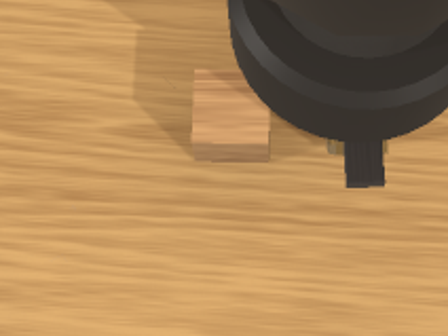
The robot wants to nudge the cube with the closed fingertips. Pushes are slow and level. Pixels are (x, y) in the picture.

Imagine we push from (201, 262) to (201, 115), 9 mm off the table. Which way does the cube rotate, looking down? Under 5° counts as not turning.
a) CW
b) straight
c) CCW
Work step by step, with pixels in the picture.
In the picture, it goes mostly up.
The center of mass is at (232, 116).
The push's line passes left of the center of mass.
Pushing up, left of the center of mass, turns it clockwise.
Answer: a
